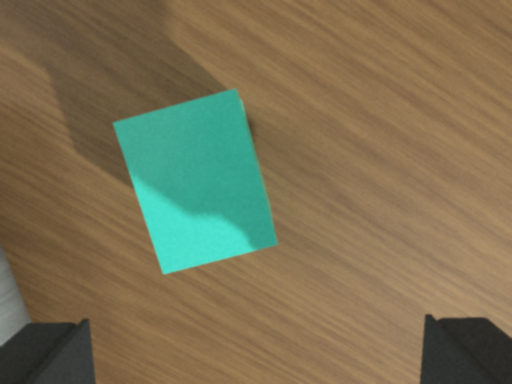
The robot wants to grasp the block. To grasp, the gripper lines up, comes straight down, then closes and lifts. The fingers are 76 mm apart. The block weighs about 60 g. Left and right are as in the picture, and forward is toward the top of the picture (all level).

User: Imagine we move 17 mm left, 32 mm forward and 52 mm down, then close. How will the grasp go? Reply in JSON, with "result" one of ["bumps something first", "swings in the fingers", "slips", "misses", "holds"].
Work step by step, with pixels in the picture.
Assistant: Open fingertips: [104, 187] and [315, 184]
Their height above the table: 14 mm
Way in: clear.
The fingers overlap it by 34 mm from their tips.
Width at the pads: 36 mm
Once gripped, the pads press on it head-on.
Weight: about 60 g
Center of mass: [209, 174], 5 mm horizontally from the middle of where it's gripped
The pads can hold that.
Answer: {"result": "holds"}
